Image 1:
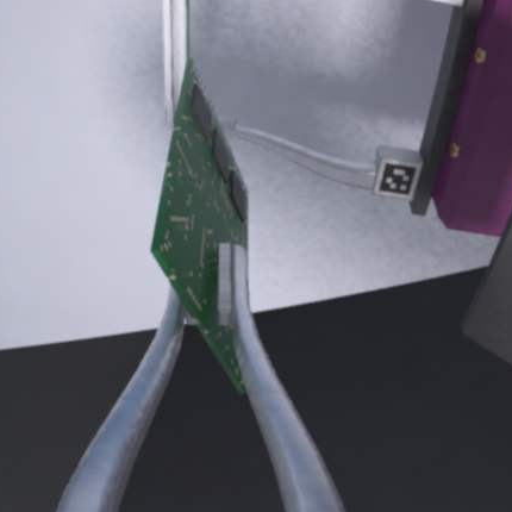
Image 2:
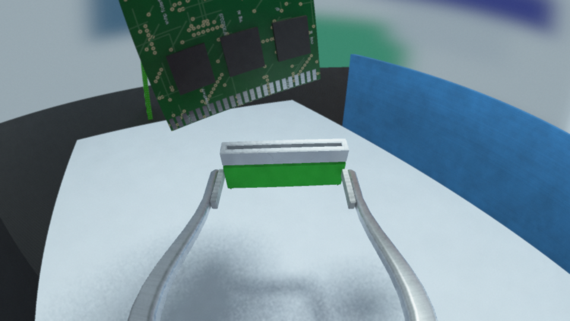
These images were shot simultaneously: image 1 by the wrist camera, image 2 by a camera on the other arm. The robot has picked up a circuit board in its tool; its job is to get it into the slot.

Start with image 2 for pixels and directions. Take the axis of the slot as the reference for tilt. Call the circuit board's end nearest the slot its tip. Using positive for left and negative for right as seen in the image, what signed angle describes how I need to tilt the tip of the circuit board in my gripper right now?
7.8°
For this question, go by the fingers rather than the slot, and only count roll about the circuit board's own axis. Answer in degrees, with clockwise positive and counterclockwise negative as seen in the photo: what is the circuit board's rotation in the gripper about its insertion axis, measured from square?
-20.6°
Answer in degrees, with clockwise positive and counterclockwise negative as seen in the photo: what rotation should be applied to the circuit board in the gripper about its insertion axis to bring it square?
+20.6°
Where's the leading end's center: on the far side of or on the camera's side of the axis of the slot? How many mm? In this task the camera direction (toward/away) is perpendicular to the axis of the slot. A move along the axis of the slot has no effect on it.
15 mm to the camera's side
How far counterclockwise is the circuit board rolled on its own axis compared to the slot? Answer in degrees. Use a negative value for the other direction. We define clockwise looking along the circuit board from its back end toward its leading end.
20.5
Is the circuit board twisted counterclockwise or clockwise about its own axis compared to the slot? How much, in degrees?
20.5° counterclockwise
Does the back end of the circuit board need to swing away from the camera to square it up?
No
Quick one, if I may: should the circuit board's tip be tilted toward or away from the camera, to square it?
Away
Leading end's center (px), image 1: [220, 129]
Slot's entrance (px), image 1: [174, 56]
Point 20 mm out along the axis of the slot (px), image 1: [169, 77]
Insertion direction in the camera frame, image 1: [0.03, -0.58, 0.82]
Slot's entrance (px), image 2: [284, 145]
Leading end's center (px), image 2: [247, 101]
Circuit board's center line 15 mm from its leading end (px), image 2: [236, 54]
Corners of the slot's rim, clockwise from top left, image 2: [226, 145], [341, 142], [342, 145], [226, 148]
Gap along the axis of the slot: 31 mm
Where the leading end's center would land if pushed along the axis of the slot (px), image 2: [255, 173]
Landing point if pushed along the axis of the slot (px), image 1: [220, 90]
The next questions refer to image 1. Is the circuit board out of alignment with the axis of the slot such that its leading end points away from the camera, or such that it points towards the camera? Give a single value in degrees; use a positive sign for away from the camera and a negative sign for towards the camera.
-8.0
